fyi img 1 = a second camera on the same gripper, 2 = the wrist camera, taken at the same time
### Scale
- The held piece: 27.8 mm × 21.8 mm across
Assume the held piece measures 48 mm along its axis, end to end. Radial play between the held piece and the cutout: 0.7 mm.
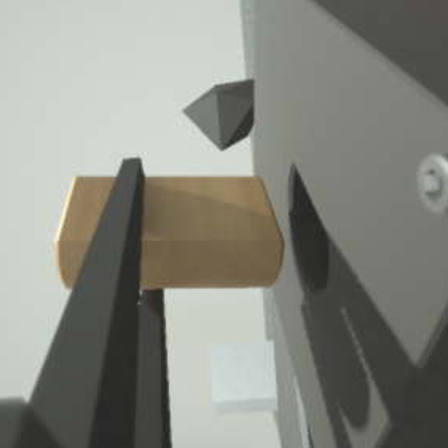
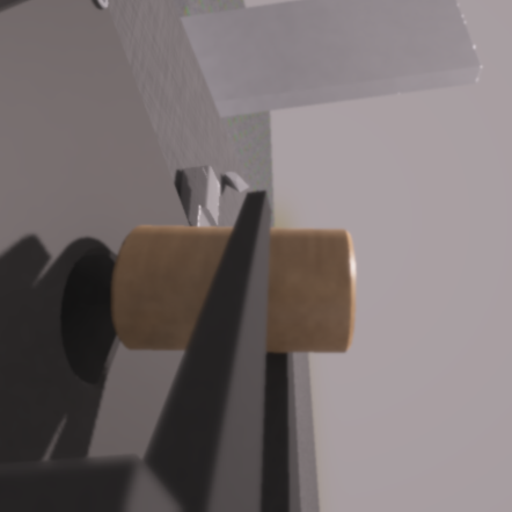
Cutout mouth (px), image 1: (305, 225)
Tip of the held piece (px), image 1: (267, 229)
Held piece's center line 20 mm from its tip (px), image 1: (186, 229)
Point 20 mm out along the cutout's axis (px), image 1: (217, 234)
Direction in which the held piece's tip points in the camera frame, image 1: [1.00, 0.00, 0.03]
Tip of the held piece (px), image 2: (135, 286)
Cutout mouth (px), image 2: (104, 315)
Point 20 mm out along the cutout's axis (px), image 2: (189, 306)
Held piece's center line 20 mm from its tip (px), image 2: (223, 287)
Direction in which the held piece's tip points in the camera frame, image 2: [-1.00, -0.02, -0.01]
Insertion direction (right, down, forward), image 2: [-0.99, 0.11, 0.07]
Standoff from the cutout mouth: 7.6 mm
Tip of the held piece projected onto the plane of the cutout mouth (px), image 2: (103, 289)
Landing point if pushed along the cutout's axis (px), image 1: (299, 226)

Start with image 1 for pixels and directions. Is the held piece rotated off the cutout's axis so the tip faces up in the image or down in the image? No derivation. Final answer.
Down

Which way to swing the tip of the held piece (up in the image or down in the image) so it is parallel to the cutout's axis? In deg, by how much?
Up, 6°

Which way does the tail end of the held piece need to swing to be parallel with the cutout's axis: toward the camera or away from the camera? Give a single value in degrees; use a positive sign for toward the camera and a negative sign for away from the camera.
-7

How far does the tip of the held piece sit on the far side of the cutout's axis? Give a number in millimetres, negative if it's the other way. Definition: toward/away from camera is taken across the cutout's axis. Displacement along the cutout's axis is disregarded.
5.7

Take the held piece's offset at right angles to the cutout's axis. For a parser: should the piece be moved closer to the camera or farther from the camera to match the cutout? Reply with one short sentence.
It should be moved closer to the camera.

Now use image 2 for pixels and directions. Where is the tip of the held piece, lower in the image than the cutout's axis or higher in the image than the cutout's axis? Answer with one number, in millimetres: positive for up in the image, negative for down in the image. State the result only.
5.7
